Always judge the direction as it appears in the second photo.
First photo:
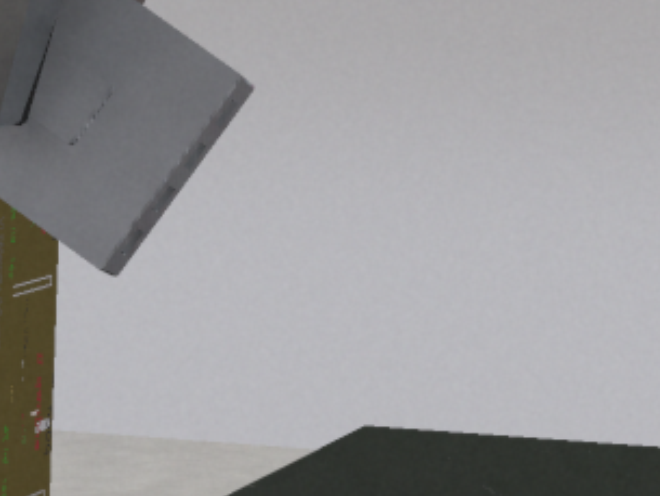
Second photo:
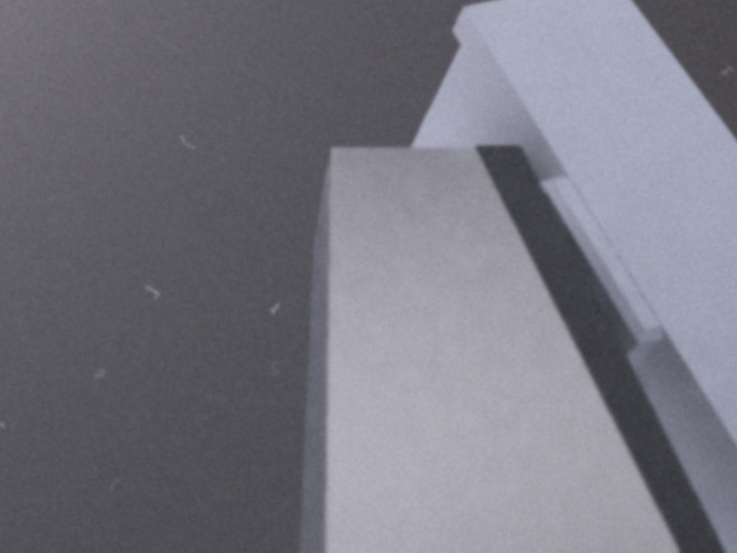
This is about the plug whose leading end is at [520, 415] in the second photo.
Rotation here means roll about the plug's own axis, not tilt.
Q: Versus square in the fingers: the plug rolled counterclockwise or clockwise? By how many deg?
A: 15 degrees counterclockwise
